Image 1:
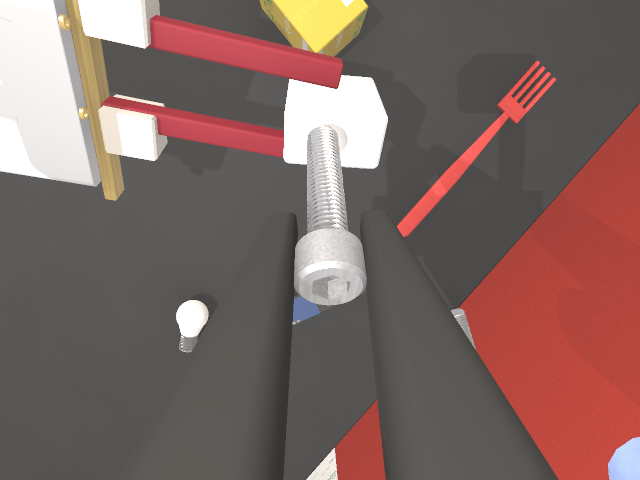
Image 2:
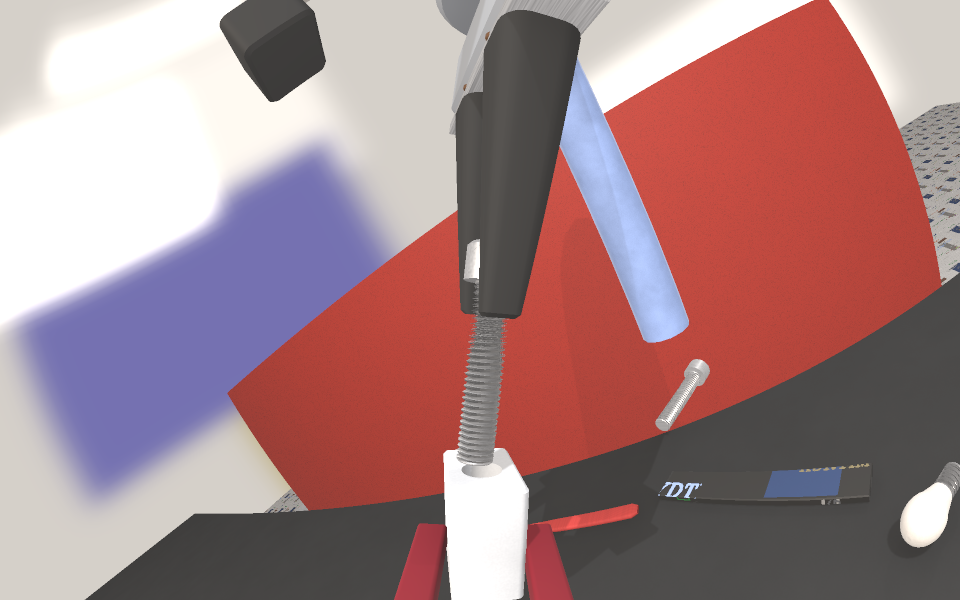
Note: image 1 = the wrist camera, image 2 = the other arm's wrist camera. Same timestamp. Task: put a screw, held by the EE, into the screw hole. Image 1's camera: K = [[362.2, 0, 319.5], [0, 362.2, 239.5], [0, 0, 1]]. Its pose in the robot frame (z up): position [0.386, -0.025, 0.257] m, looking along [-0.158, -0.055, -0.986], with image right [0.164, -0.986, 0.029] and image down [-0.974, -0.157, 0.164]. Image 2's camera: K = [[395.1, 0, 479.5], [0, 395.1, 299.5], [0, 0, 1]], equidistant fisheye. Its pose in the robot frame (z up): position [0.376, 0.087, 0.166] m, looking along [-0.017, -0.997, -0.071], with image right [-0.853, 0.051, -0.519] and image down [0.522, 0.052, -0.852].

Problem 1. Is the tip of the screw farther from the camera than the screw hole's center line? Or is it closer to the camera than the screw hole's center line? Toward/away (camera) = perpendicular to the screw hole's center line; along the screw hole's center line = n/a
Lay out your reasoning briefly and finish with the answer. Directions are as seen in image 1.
Image 1: tip at (322, 138), screw hole at (330, 140)
Image 2: tip at (474, 460), screw hole at (481, 469)
Let g be the gap along the axis, d the offset away from image 1's camera, and s the offset to the right in image 1
s ≈ -3.0 mm
In image 1 it looks -0.8 mm out along the axis: 0.44 g + 0.9 d + 0.02 s = -0.8
In image 2 it looks 3.1 mm out along the axis: 0.92 g + 0.11 d + 0.38 s = 3.1
Solving: g = 5.0 mm, d = -3.3 mm
Answer: Closer

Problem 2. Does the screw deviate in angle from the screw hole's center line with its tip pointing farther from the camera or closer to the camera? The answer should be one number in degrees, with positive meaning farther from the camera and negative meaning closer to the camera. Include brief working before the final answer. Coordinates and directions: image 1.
Tip at (322, 138)
50 mm back along its center line: (327, 235)
If it were straight, that would be at (326, 220)
The difference has a component of 14.9 px farther from the camera
At about 2.75 px/mm, that's 14.9 / 2.75 = 5.4 mm
Its tail end leans asin(5.4 / 50) = 6° that way, so its tip points closer to the camera
Answer: -6
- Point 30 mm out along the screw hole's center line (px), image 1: (333, 181)
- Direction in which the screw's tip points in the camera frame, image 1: [-0.03, -0.74, 0.67]
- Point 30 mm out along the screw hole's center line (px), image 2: (481, 381)
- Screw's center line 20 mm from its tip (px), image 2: (481, 399)
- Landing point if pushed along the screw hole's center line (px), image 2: (474, 474)
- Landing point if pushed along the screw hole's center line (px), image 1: (322, 133)
